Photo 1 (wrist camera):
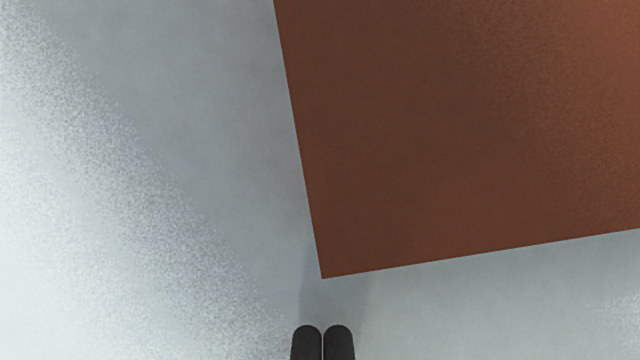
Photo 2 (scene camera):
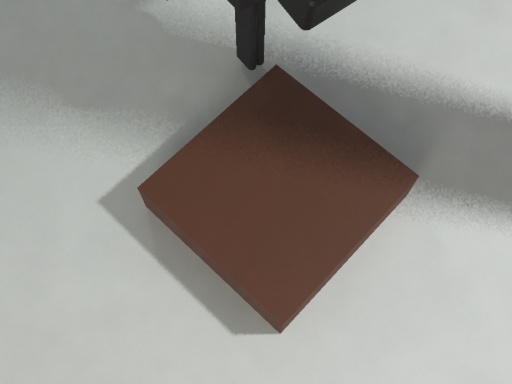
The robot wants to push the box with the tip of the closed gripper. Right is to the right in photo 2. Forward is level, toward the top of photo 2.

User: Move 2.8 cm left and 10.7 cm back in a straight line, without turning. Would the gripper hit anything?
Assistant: Yes.
